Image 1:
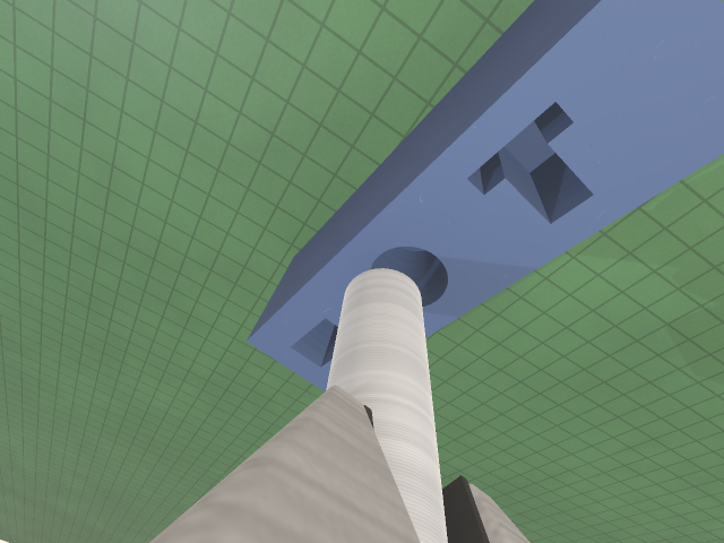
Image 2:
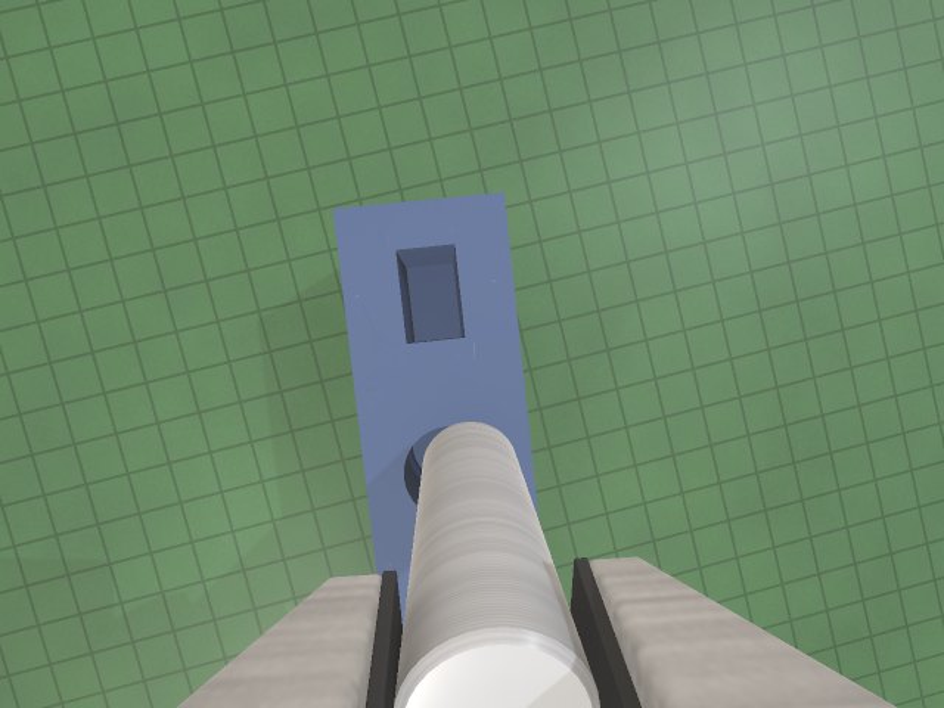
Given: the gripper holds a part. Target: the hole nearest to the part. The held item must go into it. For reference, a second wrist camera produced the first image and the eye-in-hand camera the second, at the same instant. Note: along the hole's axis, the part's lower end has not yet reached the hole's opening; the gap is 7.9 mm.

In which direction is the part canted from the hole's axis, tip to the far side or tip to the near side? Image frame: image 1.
Far side

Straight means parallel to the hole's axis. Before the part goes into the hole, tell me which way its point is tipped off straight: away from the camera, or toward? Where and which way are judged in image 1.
Away

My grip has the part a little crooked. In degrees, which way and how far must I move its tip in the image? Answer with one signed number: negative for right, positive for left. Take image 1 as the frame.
-5.8°

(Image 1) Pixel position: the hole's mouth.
[408, 279]

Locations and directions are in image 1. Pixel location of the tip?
[382, 299]

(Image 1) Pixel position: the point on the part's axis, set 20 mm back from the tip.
[379, 367]

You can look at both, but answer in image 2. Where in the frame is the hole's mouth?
[450, 472]

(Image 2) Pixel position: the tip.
[469, 464]

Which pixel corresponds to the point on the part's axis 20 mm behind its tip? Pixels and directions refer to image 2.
[476, 524]

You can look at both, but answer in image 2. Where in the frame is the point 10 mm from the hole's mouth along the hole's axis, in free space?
[451, 488]

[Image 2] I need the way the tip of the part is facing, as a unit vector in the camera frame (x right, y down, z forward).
[-0.05, -0.19, 0.98]

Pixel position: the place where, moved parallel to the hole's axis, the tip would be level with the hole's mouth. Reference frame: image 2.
[468, 454]

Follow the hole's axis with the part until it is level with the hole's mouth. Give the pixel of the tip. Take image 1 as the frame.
[387, 277]

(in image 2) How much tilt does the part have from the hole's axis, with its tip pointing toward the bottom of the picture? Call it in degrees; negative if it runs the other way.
-8.8
